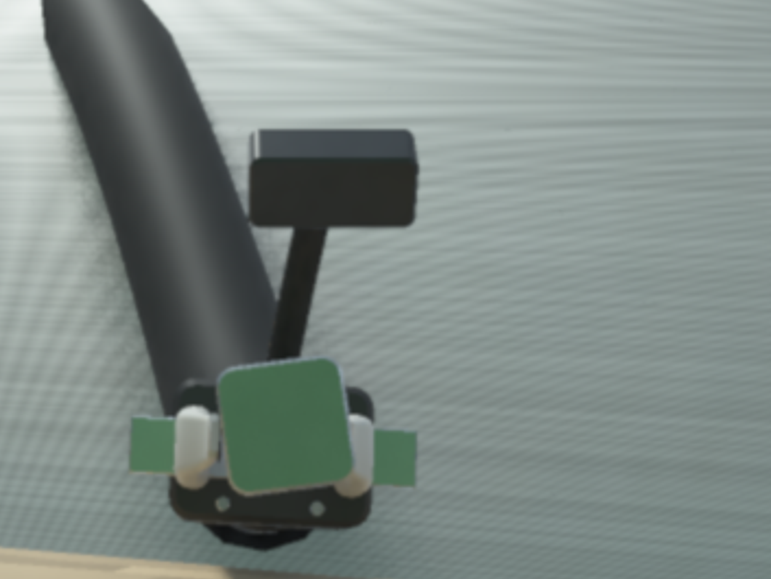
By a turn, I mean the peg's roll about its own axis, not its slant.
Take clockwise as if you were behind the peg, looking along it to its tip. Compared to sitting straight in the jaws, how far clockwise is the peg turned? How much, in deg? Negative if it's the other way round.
10.3
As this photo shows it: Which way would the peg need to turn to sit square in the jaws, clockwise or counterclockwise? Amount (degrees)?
10.3° clockwise
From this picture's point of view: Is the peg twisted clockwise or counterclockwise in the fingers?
counterclockwise
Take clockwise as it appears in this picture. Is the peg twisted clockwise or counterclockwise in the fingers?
counterclockwise
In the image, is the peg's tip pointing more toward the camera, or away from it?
toward
